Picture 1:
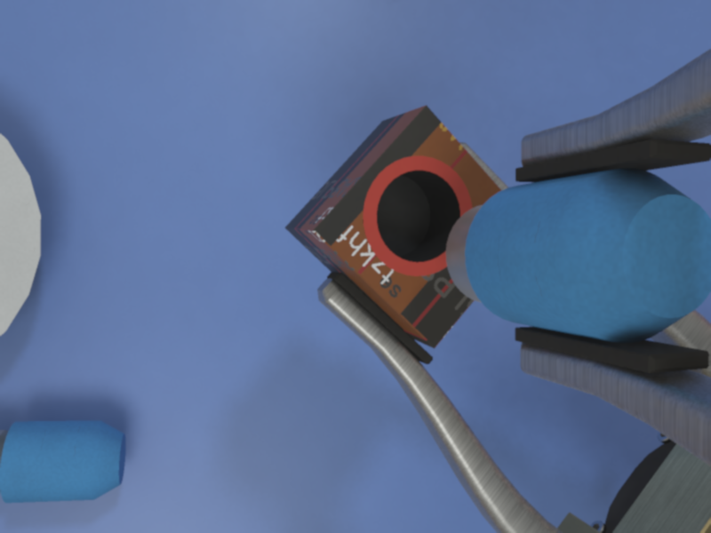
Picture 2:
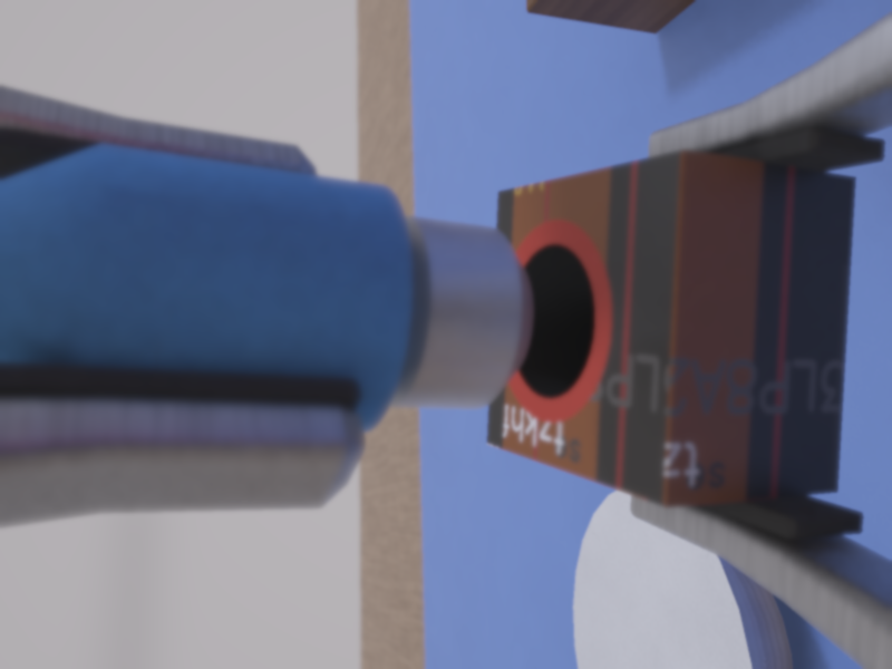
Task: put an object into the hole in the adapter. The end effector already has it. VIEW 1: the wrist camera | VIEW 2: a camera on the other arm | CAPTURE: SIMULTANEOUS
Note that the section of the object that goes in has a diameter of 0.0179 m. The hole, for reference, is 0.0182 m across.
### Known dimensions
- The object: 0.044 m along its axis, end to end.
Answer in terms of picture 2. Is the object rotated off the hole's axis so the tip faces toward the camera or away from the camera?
Toward

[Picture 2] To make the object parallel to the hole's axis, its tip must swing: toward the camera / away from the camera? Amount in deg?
Away, 2 degrees

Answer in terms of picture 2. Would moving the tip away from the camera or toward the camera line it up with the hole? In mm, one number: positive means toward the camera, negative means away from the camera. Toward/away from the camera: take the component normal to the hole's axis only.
-9.9

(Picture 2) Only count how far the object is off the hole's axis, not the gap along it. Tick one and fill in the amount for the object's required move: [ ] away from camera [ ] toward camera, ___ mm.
Away from camera, 9.9 mm

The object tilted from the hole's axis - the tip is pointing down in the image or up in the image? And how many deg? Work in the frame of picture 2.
Down, 2 degrees

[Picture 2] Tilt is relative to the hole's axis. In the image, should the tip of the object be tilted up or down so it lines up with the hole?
up
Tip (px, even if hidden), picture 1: [482, 253]
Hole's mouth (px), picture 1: [419, 216]
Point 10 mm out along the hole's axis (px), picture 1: [442, 216]
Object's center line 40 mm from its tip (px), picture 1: [645, 256]
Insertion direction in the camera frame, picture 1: [-0.33, -0.08, 0.94]
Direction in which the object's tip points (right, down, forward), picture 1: [-0.33, -0.02, 0.95]
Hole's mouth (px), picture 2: [549, 321]
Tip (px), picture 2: [501, 319]
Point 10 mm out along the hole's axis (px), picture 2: [473, 318]
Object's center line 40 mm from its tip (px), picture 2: [54, 283]
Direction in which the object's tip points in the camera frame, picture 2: [0.91, 0.07, 0.40]
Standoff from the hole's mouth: 12.1 mm
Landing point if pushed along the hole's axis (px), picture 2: [600, 323]
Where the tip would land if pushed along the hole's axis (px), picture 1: [452, 250]
